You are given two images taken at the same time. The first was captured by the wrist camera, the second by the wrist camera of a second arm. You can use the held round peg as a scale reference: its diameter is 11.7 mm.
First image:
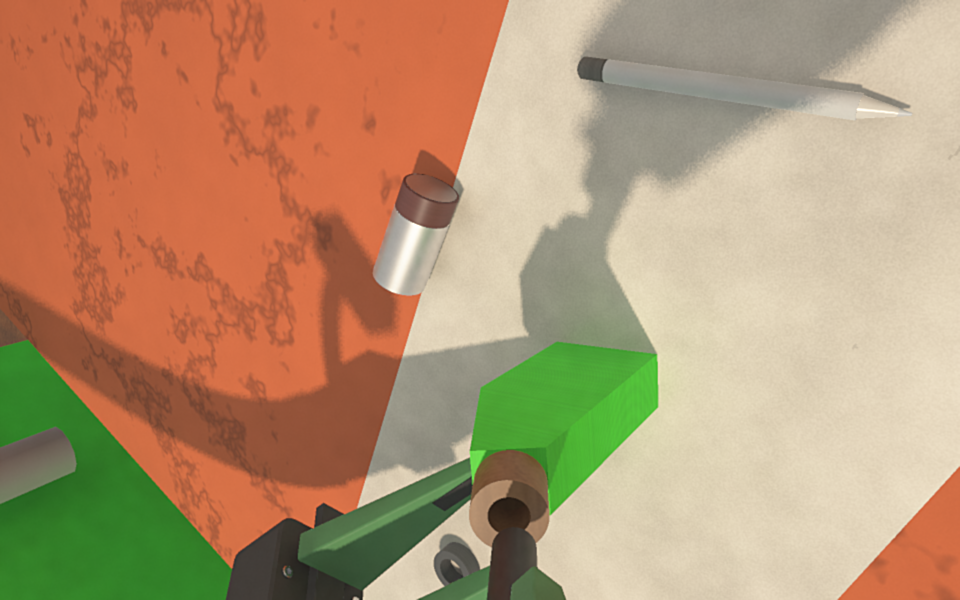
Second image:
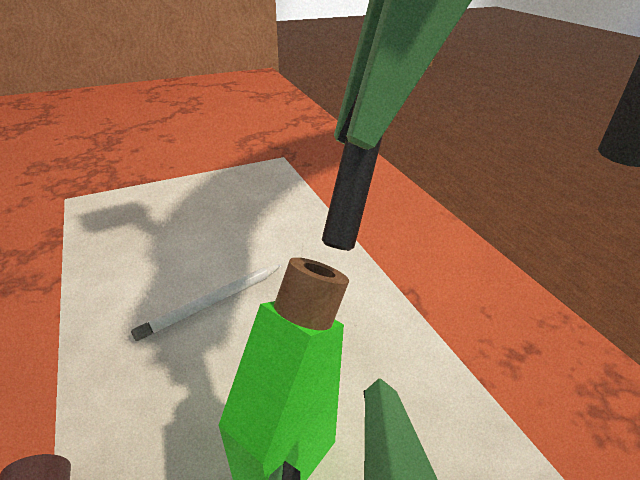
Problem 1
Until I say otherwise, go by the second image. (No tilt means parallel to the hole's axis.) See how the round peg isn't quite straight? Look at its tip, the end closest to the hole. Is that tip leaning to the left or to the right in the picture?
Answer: Right
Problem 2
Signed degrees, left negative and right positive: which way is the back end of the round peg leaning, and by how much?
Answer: -6°
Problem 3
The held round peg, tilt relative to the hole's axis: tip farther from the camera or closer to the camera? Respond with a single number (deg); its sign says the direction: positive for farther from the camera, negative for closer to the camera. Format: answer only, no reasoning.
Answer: -4
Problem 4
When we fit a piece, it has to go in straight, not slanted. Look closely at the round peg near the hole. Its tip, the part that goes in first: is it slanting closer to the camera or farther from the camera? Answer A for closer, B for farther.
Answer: A
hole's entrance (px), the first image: (509, 516)
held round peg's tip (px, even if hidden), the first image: (514, 546)
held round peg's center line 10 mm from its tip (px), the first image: (513, 566)
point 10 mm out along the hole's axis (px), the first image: (508, 538)
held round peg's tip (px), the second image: (337, 247)
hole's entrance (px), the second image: (319, 270)
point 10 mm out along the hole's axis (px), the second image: (329, 243)
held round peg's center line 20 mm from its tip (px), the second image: (351, 190)
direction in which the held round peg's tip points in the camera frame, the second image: [-0.23, 0.97, 0.11]
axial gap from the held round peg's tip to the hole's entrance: 10 mm
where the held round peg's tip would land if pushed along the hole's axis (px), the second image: (327, 272)
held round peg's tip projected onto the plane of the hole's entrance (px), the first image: (514, 524)
